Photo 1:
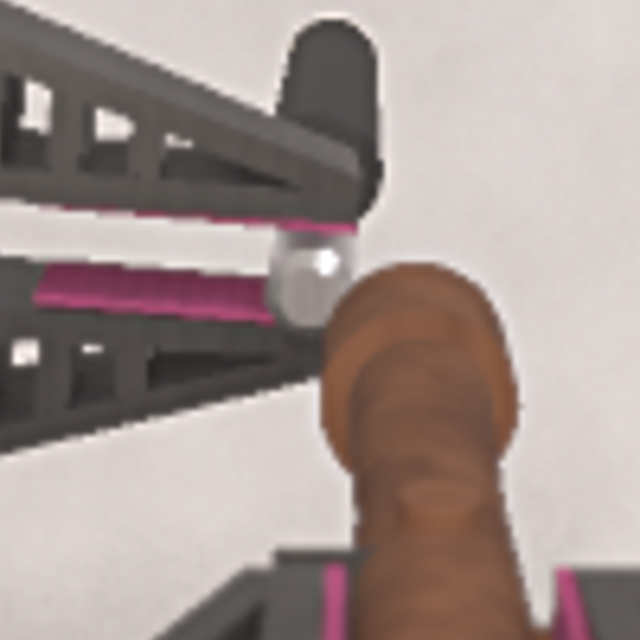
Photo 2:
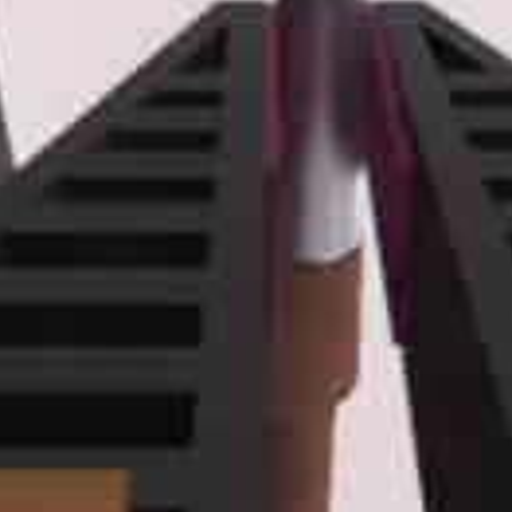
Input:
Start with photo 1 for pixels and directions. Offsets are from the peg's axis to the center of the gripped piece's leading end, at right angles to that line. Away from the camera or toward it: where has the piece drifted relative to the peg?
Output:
Away from it

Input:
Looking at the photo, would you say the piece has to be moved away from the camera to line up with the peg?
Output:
No

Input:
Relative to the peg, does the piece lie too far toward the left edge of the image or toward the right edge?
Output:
It lies too far toward the right edge.

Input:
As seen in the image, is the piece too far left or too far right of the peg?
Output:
Too far right

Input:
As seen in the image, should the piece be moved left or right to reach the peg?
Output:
Left
